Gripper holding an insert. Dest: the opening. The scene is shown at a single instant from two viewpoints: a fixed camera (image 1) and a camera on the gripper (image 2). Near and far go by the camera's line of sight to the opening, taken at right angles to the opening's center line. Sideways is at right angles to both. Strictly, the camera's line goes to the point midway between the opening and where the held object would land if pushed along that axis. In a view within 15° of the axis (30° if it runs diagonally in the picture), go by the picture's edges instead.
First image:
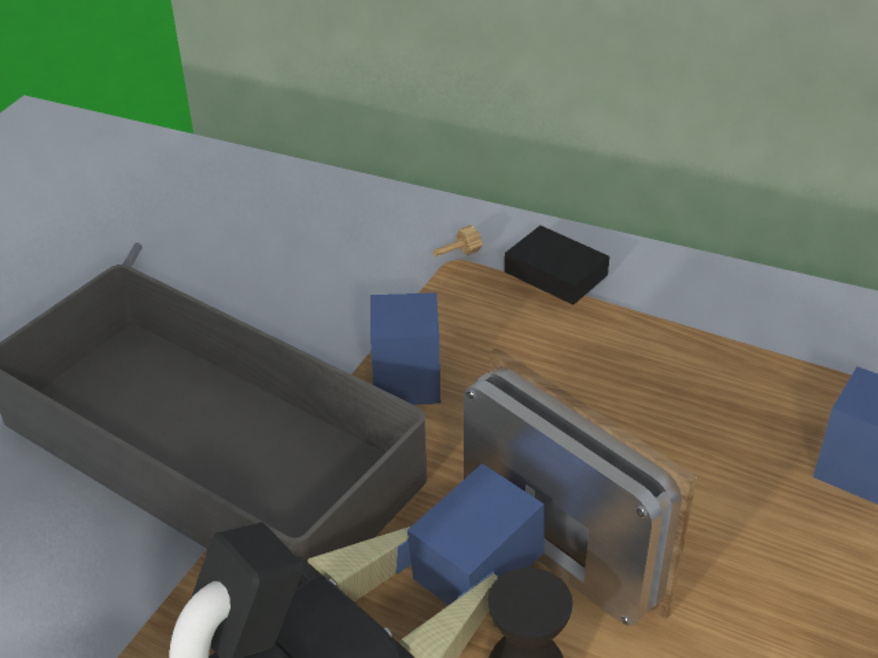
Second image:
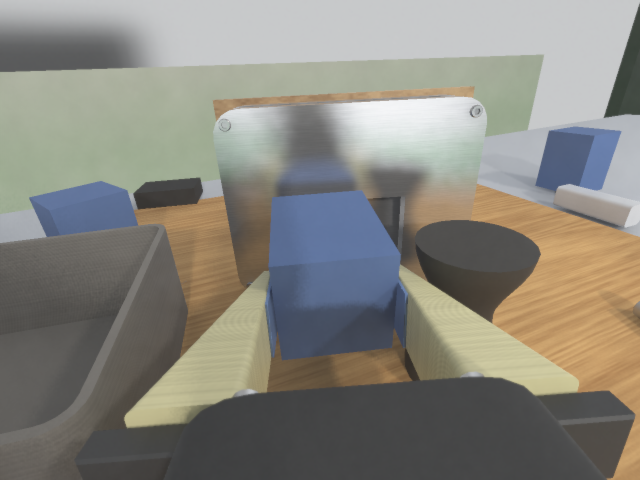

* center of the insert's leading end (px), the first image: (513, 508)
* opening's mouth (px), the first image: (554, 533)
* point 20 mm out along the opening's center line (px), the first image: (525, 557)
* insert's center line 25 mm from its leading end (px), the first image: (477, 542)
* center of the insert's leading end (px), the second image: (319, 233)
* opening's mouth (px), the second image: (361, 238)
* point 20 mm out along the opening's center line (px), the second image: (370, 259)
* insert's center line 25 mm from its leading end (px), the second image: (326, 265)
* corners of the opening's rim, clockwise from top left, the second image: (318, 201), (405, 196), (400, 270), (322, 275)
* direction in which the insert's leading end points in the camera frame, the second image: [-0.11, -0.49, 0.87]
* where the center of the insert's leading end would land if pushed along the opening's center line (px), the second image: (318, 226)
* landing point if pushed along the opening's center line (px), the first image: (523, 500)
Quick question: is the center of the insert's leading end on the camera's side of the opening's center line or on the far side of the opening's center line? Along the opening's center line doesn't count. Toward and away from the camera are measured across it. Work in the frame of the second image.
camera's side
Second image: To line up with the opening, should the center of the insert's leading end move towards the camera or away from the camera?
away
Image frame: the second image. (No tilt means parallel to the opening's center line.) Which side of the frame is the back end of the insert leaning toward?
Right
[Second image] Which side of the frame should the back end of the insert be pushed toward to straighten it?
Left
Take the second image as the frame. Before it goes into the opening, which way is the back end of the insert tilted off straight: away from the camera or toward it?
The back end is tilted 4° away from the camera.
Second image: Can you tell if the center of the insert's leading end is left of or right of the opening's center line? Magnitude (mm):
18 mm left
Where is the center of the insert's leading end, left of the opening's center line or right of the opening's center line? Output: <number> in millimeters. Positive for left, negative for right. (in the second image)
+18
